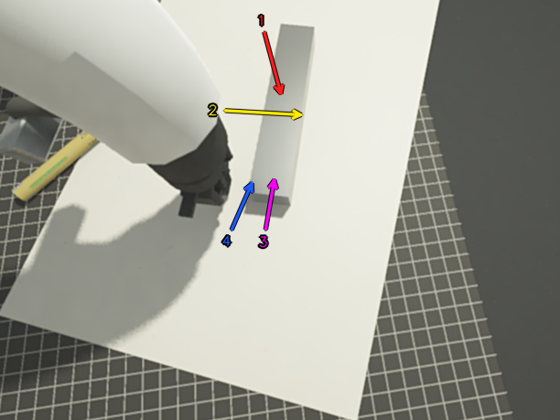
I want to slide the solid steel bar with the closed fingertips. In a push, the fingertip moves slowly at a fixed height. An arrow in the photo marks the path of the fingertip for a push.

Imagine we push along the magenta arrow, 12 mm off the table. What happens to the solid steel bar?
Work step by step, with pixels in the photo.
The push goes from [265, 229] to [274, 180].
In the photo, it goes mostly up.
The center of mass is at [285, 109].
The push's line passes through the center of mass.
Pushing up, through the center of mass, slides it with almost no turn.
Answer: It slides along with almost no turn.
